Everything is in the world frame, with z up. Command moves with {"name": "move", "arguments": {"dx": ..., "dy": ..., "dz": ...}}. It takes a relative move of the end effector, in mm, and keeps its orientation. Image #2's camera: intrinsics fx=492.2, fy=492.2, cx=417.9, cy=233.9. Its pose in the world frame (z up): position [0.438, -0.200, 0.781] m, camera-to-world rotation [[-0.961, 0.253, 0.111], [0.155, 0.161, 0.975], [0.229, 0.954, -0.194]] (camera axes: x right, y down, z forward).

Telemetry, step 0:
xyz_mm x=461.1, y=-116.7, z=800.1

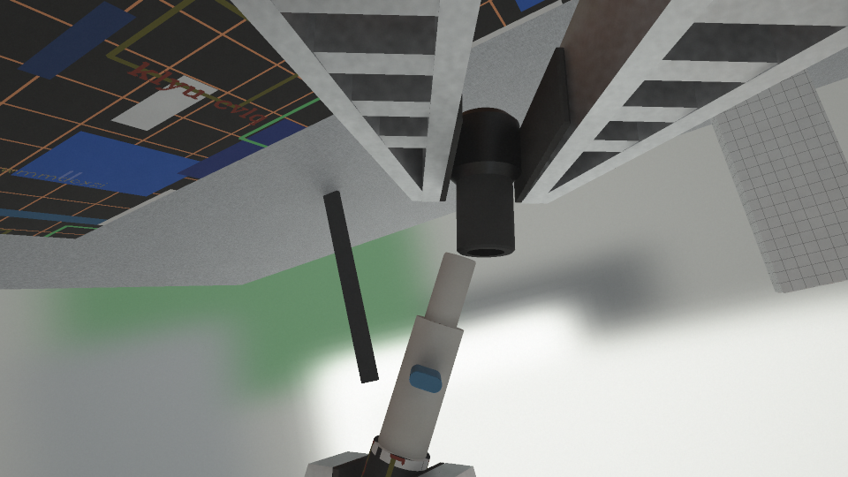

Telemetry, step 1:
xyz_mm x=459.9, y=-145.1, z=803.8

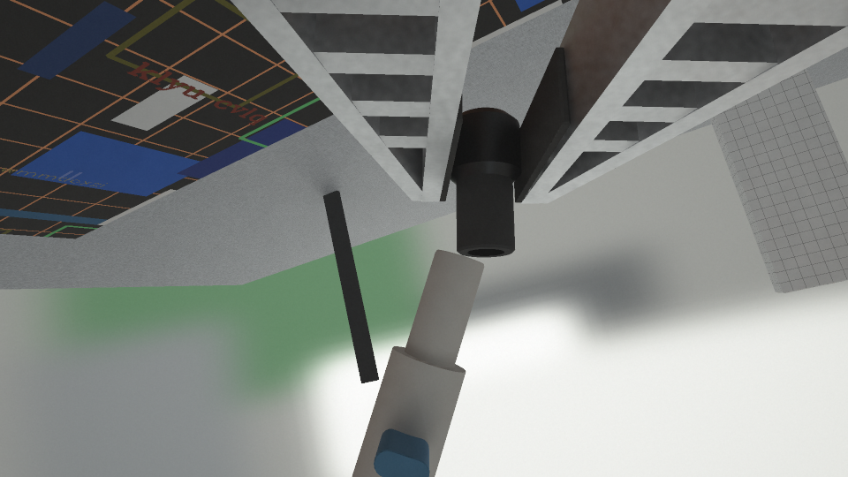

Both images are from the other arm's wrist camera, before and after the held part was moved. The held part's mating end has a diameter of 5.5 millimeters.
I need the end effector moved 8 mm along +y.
{"name": "move", "arguments": {"dx": 0.0, "dy": 8.0, "dz": 0.0}}
